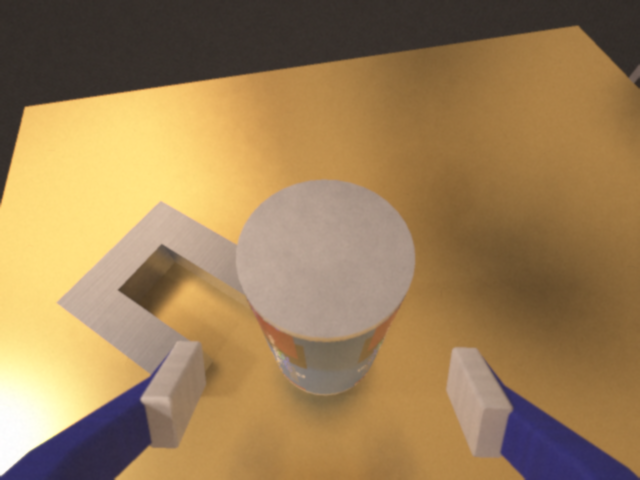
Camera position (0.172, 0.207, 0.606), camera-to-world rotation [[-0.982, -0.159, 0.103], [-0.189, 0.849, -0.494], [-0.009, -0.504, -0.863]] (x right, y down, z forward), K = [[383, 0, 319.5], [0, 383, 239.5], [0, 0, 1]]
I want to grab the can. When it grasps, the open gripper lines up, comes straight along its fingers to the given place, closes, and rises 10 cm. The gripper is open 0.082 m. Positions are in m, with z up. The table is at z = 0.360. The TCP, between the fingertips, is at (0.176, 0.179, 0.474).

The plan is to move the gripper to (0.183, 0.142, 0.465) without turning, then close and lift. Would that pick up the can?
Yes

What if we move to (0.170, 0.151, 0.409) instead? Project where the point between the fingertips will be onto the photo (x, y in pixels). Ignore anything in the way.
(347, 341)

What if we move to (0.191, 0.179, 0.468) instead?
(286, 362)

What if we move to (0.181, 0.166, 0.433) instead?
(319, 355)

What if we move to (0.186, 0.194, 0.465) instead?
(289, 412)

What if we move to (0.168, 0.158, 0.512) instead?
(371, 265)

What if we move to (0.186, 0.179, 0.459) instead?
(300, 370)

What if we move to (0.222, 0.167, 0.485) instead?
(199, 296)

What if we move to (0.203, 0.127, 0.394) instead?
(296, 297)
